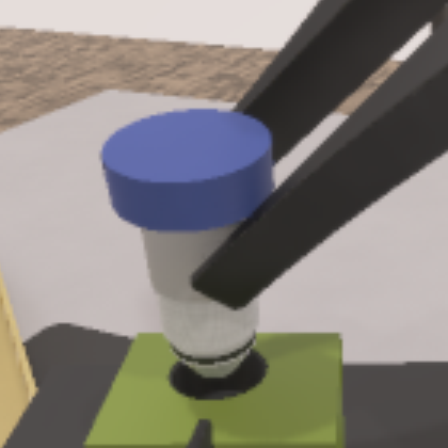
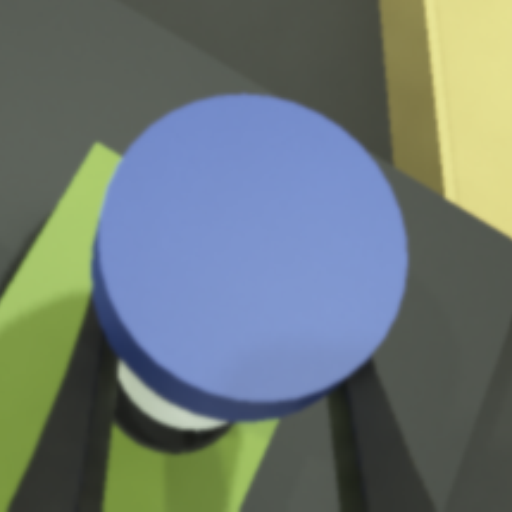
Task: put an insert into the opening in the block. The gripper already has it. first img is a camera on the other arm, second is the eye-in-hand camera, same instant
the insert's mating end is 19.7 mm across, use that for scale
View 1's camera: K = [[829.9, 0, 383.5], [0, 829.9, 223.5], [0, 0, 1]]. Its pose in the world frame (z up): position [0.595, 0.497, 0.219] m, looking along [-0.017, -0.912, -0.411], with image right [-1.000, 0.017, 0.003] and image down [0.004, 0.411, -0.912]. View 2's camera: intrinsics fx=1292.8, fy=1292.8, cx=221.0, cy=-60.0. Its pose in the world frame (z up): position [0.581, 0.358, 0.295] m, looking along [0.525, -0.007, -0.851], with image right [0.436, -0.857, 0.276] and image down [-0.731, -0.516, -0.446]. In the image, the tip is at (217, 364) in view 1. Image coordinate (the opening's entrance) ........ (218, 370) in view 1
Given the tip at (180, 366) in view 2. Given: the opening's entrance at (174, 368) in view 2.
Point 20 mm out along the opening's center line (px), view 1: (211, 297)
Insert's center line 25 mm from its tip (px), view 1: (205, 278)
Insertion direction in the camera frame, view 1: [0.00, 0.91, 0.41]
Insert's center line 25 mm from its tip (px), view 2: (206, 321)
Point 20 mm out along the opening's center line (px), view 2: (211, 343)
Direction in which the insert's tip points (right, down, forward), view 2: [-0.16, 0.51, 0.84]
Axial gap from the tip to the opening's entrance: 1.6 mm
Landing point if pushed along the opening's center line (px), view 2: (177, 368)
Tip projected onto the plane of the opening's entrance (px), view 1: (218, 369)

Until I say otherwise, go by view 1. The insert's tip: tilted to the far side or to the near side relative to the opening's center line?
Far side

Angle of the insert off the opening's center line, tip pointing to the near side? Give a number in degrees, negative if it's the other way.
-7.2

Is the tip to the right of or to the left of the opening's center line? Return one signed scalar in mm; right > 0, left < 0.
-0.1

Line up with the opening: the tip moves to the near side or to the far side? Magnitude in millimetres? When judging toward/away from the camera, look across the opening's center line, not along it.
0.4 mm to the near side
